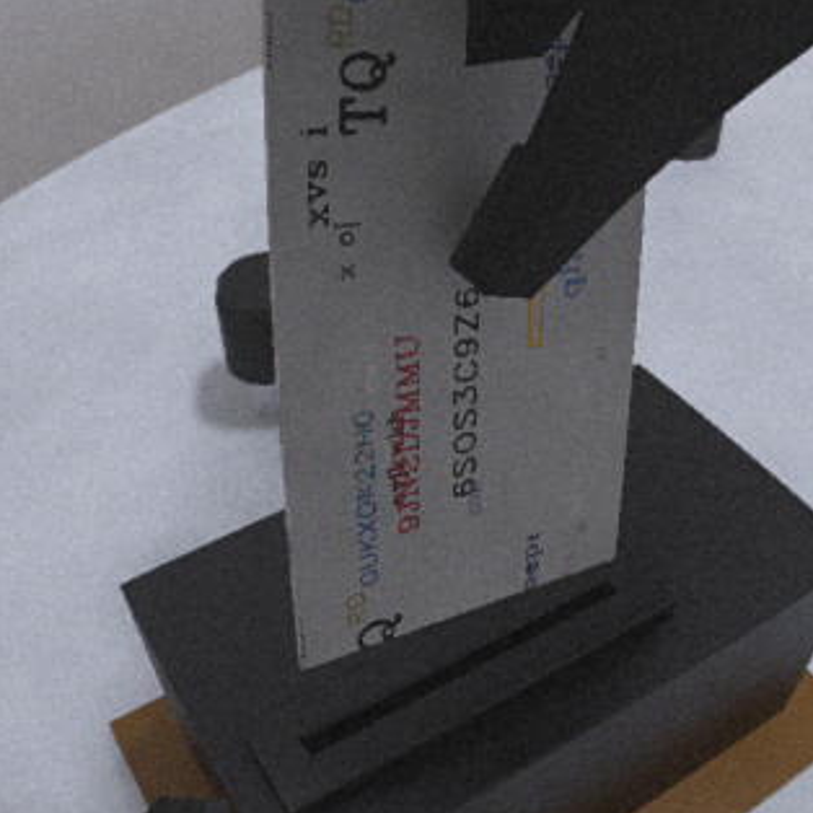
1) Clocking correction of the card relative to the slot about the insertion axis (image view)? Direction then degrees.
CW 2 deg
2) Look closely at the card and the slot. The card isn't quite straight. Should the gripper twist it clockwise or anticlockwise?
clockwise
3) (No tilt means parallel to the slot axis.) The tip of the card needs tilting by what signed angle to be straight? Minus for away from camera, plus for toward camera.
-21°
